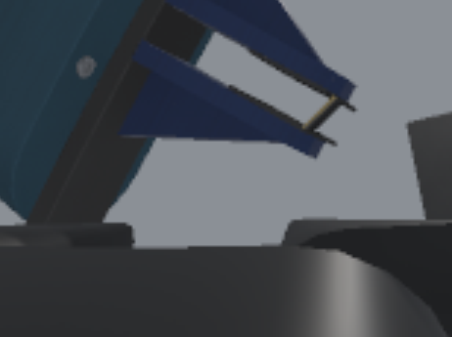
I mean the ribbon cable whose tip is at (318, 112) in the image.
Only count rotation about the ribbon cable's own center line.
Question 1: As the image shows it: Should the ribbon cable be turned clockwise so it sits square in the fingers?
no
